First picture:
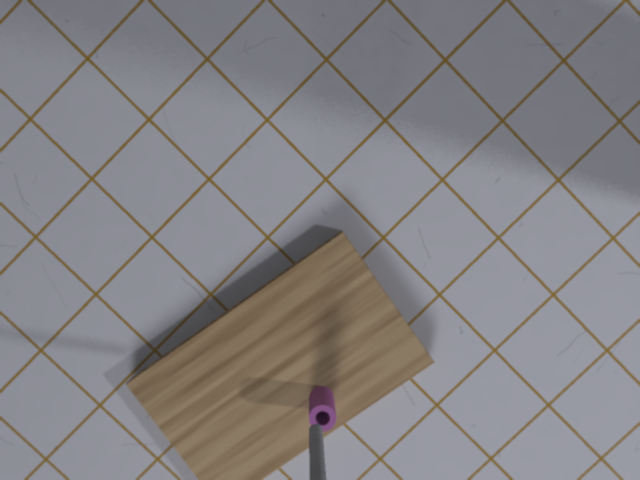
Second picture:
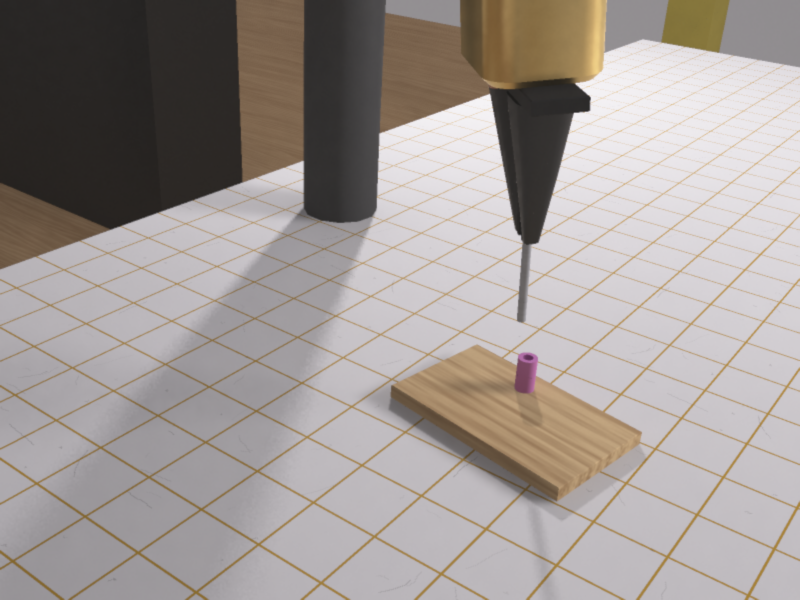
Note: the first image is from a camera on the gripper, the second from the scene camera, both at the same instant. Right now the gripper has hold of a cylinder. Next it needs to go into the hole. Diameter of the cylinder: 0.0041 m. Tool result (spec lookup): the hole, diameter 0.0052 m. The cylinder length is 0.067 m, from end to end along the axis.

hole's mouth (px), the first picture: (322, 418)
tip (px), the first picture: (315, 430)
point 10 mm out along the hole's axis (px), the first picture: (323, 432)
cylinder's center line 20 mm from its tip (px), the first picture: (317, 464)
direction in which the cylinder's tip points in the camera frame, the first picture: [-0.02, -0.05, 1.00]
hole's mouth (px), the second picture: (528, 357)
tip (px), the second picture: (521, 320)
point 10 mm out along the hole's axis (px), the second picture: (530, 339)
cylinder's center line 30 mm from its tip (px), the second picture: (525, 261)
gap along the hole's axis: 21 mm
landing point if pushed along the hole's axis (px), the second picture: (516, 360)
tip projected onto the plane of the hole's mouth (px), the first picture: (315, 400)
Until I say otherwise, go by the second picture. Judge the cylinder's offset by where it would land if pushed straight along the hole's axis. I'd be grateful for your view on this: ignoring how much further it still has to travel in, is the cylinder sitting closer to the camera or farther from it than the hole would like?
closer
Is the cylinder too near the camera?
Yes
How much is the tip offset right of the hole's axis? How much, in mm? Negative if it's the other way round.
-5
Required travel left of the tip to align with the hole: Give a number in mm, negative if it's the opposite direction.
-5
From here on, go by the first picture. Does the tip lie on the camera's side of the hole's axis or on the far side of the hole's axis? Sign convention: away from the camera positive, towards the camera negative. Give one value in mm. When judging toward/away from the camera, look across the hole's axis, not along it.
-6
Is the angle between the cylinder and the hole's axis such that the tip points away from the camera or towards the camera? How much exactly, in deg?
away, 2°
